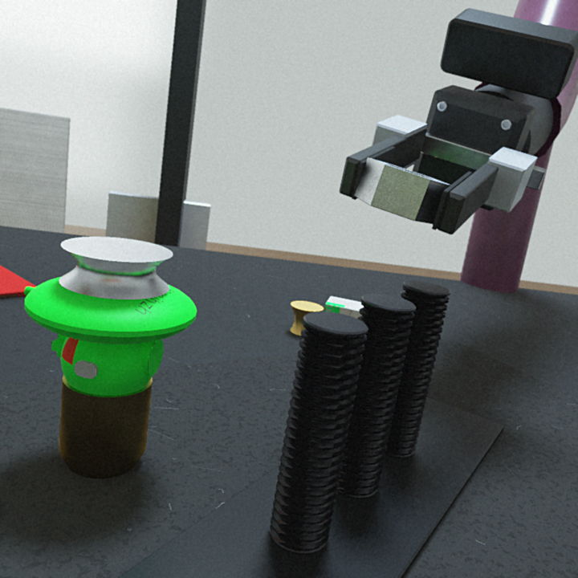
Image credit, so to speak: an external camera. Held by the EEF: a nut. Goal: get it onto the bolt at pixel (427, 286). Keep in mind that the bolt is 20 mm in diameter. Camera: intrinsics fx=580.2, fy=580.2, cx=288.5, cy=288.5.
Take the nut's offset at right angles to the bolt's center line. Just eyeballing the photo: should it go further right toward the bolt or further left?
It should go further right.

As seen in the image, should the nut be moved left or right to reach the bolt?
Right

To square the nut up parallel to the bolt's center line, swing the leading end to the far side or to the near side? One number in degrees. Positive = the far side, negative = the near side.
0

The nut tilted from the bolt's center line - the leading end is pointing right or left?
Left

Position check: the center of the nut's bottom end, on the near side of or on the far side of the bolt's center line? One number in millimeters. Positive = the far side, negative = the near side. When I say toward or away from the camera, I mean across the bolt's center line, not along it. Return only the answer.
11.1

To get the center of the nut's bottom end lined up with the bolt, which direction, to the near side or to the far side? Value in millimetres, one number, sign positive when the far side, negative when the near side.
-11.1

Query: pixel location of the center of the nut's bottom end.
(395, 210)

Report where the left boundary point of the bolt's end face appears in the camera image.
(404, 282)

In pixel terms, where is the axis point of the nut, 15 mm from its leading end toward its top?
(408, 176)

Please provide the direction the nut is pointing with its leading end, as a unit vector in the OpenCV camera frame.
[-0.30, 0.91, 0.27]

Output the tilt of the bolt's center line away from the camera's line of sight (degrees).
78°

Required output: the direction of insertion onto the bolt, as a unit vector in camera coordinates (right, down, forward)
[-0.15, 0.96, 0.25]

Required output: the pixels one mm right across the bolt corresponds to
2.5

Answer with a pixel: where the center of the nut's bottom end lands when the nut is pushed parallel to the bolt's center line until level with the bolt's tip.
(383, 272)
